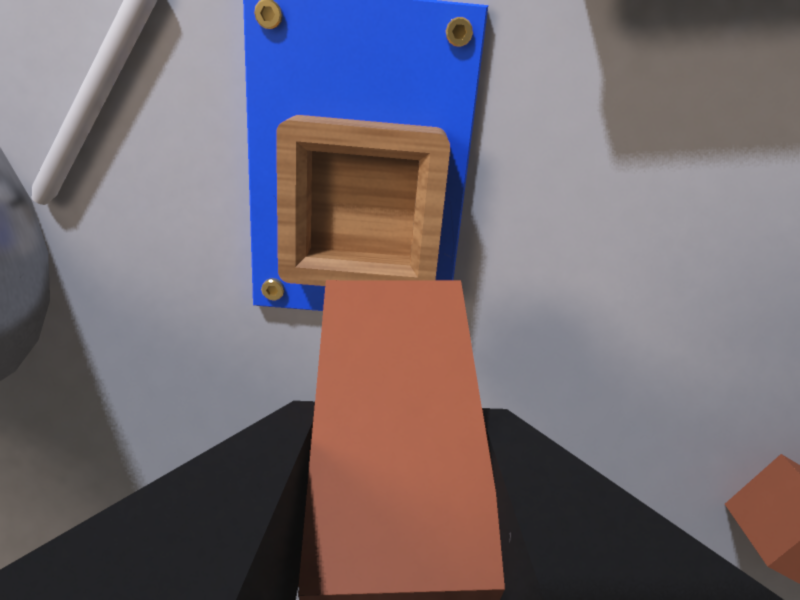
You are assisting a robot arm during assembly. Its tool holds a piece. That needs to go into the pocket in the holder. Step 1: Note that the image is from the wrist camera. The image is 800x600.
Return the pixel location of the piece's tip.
(392, 325)
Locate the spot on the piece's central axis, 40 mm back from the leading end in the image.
(399, 546)
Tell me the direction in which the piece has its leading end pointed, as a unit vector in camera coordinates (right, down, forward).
[-0.04, -0.70, 0.71]
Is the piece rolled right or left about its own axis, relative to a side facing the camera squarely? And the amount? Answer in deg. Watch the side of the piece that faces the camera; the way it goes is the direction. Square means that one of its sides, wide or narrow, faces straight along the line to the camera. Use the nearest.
right, 3°
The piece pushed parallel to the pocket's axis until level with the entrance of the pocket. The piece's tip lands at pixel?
(396, 274)
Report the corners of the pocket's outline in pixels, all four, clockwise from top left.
(305, 152), (419, 162), (409, 268), (304, 259)
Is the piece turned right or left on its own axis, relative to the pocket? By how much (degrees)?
left, 3°
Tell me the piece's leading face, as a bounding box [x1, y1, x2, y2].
[325, 280, 460, 365]
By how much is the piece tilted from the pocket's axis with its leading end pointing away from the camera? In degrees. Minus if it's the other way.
-20
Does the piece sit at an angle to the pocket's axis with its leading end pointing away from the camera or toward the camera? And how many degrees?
toward, 20°
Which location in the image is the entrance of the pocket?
(359, 212)
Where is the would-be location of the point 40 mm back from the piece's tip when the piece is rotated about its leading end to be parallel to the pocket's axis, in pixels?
(379, 476)
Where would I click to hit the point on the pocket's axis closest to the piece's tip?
(346, 252)
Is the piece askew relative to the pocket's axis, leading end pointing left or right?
left
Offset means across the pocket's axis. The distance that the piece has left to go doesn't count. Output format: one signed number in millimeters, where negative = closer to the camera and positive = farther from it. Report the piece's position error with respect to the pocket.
12.5
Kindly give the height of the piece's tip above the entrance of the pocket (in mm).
26.1 mm
